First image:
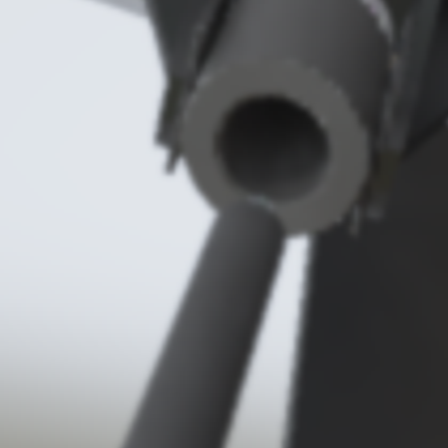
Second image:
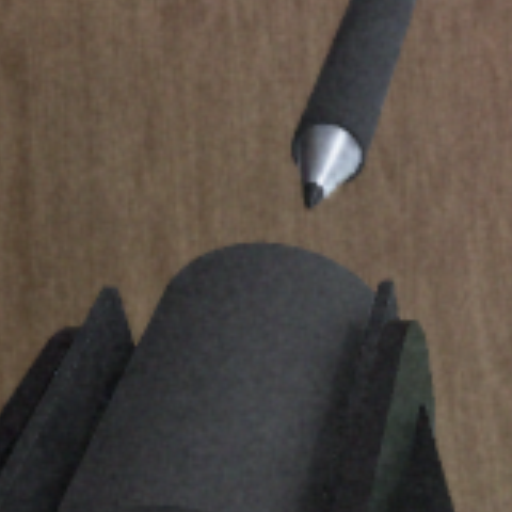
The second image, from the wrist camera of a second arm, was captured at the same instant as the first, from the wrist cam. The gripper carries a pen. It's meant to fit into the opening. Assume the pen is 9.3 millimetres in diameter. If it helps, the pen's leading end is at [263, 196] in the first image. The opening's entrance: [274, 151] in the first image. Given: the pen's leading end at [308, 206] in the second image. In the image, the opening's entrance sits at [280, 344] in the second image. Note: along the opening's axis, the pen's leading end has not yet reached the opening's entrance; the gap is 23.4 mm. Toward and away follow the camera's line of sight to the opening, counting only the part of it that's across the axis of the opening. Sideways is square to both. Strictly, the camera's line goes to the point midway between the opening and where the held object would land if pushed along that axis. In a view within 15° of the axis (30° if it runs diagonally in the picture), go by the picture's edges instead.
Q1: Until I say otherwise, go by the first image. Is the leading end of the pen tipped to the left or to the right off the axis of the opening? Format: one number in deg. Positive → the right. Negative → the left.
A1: 0.3
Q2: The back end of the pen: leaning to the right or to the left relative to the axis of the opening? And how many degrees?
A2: 0.3° left
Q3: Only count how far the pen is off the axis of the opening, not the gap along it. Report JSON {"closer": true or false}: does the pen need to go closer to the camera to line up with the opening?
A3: {"closer": false}
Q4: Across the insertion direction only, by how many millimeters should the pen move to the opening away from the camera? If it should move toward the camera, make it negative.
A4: +3.5 mm
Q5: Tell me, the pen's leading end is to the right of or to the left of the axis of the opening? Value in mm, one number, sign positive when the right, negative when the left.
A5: 0.5
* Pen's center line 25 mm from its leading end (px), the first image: [234, 278]
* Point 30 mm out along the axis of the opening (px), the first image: [244, 240]
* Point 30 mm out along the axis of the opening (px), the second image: [328, 204]
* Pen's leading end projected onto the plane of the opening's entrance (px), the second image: [267, 318]
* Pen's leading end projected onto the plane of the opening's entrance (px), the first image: [285, 130]
